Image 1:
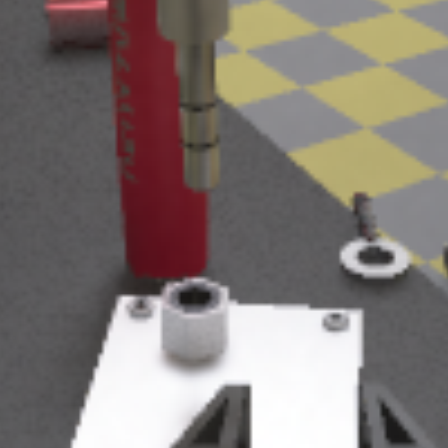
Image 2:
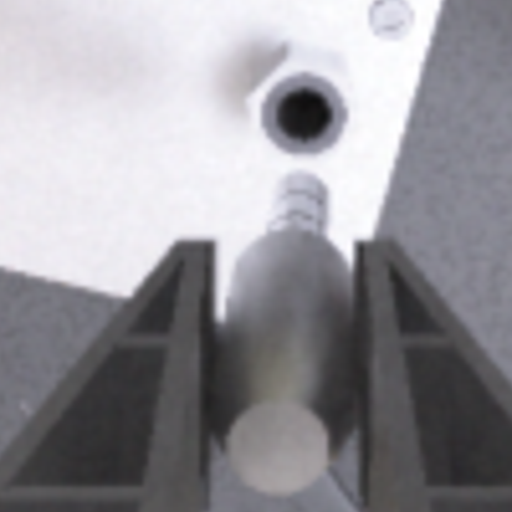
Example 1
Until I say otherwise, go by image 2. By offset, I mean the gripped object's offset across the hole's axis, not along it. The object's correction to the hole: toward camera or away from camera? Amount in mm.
Toward camera, 1.7 mm.
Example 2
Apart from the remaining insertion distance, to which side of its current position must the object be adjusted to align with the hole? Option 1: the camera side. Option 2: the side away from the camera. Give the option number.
1
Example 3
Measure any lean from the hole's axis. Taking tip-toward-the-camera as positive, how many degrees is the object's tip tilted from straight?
-2 degrees
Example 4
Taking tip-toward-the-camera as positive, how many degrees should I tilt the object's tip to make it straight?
2 degrees
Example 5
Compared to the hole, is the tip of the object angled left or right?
Right.
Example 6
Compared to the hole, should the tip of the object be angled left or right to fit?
Left.
